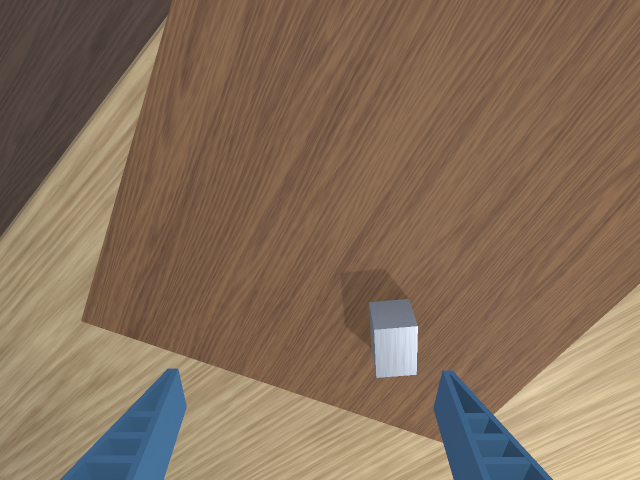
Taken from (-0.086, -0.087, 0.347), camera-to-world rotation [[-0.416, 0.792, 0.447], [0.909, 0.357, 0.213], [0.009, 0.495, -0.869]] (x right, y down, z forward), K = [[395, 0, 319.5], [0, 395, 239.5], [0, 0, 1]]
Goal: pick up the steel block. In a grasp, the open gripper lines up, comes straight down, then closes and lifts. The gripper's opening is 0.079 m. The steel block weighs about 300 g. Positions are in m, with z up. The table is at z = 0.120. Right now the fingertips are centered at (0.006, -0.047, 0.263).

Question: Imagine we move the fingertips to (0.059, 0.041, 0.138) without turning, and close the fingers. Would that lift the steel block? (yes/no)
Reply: yes

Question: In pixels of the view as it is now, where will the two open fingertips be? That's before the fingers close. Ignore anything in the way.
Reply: (341, 322) and (454, 323)

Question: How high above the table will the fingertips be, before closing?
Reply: 0.018 m

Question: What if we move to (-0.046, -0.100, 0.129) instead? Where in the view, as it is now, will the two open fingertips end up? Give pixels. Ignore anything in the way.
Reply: (184, 82) and (337, 85)

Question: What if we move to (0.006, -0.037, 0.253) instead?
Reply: (220, 371) and (453, 372)

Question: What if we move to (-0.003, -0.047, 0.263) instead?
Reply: (190, 369) and (454, 370)

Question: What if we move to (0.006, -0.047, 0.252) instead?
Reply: (192, 360) and (428, 362)

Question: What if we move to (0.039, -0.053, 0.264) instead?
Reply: (140, 444) and (371, 444)

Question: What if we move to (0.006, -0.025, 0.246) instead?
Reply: (256, 366) and (476, 368)

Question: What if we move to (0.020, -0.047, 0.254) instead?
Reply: (180, 390) and (409, 392)
